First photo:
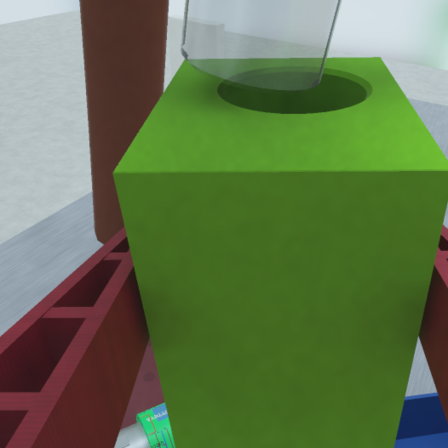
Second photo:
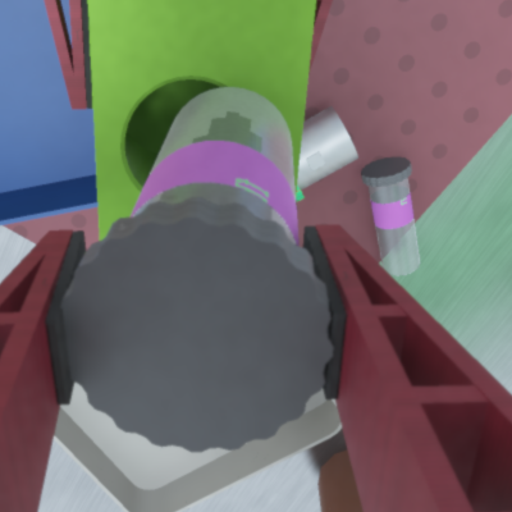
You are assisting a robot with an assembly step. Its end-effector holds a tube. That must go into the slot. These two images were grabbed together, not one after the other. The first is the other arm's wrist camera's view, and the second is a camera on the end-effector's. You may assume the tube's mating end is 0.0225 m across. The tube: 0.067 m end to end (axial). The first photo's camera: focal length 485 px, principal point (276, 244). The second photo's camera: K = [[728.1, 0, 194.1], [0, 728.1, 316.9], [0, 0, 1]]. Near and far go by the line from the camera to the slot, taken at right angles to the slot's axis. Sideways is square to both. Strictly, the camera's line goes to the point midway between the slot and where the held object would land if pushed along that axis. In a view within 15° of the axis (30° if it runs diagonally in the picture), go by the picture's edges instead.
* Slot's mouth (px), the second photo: (189, 146)
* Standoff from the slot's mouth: 3.0 mm
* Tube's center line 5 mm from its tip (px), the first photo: (257, 36)
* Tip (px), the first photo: (251, 68)
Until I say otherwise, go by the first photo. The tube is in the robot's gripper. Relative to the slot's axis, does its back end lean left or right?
Right
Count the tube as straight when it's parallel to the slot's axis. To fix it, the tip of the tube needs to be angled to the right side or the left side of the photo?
It needs to be angled to the right side.
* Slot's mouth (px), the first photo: (294, 86)
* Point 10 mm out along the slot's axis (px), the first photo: (295, 20)
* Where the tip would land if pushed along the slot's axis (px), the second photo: (226, 143)
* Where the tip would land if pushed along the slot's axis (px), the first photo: (251, 88)
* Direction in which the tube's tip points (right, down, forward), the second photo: [0.10, -0.50, 0.86]
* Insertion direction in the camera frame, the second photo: [-0.13, -0.52, 0.85]
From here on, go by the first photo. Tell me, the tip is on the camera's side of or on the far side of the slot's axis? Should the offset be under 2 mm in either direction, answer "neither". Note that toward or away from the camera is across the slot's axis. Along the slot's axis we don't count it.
neither
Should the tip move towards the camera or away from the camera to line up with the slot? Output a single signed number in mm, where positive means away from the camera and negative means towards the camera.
+0.2
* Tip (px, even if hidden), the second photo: (229, 149)
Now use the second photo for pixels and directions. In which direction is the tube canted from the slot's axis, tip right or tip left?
Right
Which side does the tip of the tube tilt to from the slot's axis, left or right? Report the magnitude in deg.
Right, 11.1°
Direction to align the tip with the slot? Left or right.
Left
